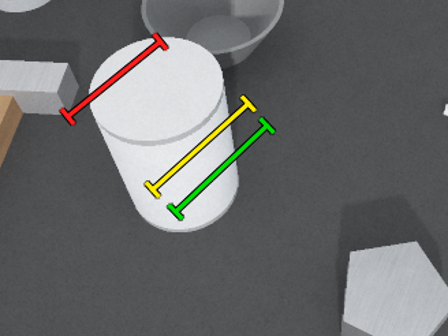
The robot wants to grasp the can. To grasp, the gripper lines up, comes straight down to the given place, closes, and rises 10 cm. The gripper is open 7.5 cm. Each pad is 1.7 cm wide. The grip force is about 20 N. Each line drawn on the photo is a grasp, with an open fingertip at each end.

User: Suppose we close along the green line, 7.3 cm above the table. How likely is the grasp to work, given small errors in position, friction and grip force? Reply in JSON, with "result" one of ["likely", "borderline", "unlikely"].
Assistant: {"result": "unlikely"}
